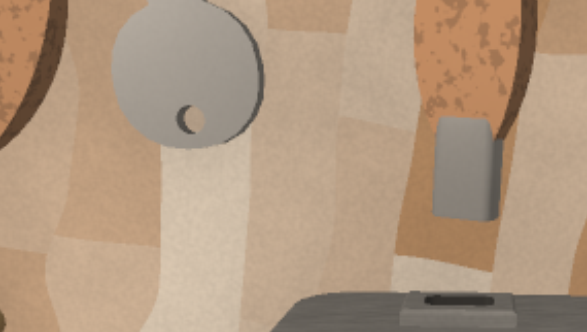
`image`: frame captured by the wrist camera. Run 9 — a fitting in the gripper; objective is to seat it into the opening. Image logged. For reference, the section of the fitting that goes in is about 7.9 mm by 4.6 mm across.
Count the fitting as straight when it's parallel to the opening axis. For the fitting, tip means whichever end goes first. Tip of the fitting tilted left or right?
Left

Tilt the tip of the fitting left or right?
Right

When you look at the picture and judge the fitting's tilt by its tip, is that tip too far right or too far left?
The tip is too far left.

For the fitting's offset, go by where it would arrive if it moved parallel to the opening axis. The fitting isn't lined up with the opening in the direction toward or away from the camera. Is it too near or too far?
Too far

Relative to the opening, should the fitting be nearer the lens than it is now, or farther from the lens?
Nearer

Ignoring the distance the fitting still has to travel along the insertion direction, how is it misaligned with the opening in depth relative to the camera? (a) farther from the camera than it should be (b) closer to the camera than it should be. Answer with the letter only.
a
